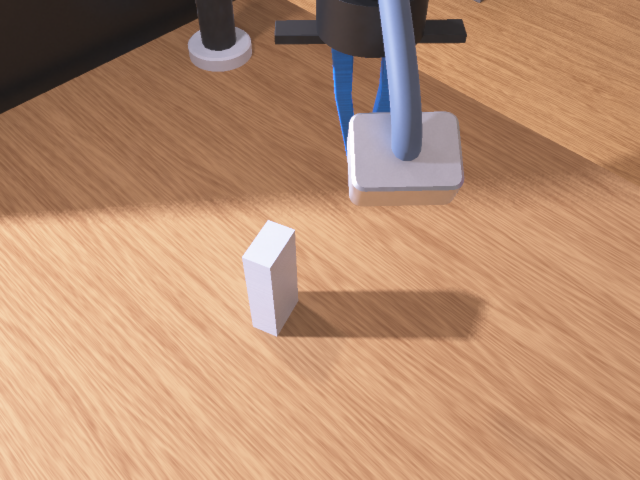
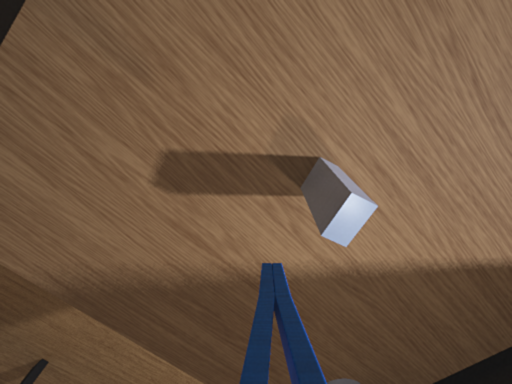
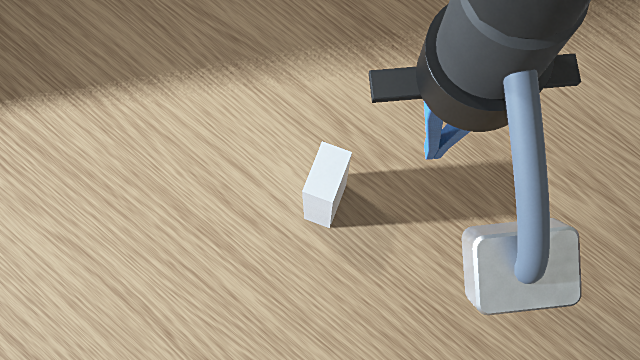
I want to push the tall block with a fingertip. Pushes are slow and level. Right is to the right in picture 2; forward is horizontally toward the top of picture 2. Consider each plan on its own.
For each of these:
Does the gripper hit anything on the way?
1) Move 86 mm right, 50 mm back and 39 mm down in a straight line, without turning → No.
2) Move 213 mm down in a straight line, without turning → Yes.
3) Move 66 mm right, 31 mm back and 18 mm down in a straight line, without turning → No.
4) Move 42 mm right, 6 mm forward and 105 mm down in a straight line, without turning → No.
